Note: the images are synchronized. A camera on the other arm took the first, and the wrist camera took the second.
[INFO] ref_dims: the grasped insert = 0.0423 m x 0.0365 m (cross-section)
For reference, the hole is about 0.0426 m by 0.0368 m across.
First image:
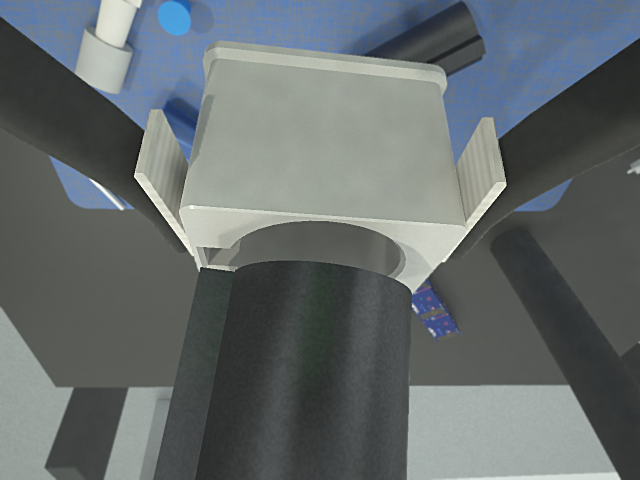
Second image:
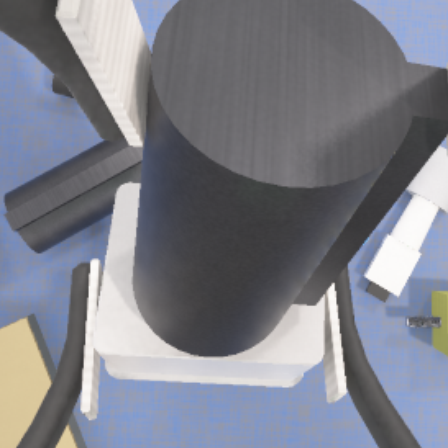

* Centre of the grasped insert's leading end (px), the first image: (321, 289)
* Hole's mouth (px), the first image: (316, 266)
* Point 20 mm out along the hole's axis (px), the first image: (315, 358)
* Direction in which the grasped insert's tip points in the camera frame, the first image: [0.11, -0.93, 0.35]
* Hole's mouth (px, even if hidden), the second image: (217, 269)
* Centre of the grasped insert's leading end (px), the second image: (213, 276)
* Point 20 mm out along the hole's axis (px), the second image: (221, 247)
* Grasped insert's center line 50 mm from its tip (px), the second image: (251, 170)
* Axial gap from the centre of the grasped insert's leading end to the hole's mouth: 6.7 mm
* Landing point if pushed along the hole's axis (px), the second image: (212, 283)
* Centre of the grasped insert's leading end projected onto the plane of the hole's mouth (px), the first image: (321, 260)

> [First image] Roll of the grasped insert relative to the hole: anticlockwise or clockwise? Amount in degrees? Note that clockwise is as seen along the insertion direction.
Clockwise, 0.3°

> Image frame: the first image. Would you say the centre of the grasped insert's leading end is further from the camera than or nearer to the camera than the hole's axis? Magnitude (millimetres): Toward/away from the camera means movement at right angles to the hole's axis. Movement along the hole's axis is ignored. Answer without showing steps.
Nearer, 3.1 mm

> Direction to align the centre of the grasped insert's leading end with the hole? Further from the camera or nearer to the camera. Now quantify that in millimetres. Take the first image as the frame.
Further, 3.1 mm

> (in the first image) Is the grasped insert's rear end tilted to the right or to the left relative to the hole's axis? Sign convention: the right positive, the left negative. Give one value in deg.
-5.5

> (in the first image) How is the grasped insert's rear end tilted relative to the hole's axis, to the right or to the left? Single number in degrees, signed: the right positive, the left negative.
-5.5

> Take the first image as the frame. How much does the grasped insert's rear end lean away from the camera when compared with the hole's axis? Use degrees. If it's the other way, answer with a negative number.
7.5

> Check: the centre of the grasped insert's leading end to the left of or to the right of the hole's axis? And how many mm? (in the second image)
Left, 0.9 mm

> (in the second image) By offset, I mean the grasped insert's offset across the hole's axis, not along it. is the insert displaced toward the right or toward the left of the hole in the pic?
toward the left

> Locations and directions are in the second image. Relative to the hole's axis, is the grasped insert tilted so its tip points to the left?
Yes

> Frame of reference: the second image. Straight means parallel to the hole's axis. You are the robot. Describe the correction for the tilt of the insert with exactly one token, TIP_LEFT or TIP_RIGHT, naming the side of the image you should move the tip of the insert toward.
TIP_RIGHT
